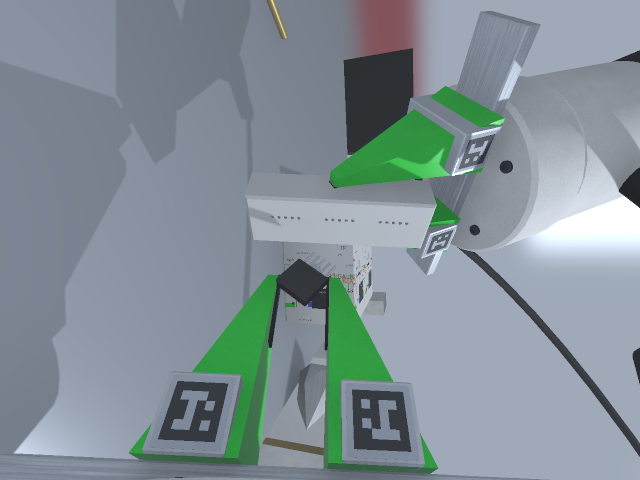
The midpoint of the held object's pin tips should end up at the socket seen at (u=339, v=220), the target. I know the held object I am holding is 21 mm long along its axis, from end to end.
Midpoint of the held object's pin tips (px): (324, 259)
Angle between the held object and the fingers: 35.2°
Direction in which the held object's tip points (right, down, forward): [0.60, -0.53, 0.60]
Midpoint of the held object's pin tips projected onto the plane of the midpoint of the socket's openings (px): (325, 240)
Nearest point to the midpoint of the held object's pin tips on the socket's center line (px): (339, 239)
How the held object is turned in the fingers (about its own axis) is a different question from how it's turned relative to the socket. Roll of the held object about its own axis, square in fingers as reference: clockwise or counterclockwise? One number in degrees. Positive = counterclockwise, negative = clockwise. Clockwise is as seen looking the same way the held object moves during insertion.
-6.4
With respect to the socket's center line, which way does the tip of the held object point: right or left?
Right
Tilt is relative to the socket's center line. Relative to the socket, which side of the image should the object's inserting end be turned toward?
Left
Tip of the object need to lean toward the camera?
Yes
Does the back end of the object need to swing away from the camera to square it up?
Yes
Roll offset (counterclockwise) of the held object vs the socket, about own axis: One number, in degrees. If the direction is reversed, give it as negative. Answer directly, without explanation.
-5.6
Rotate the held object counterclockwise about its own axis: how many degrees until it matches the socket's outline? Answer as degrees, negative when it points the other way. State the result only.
5.6
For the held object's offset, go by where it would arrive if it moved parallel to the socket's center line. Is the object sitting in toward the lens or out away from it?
out
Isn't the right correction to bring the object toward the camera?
Yes
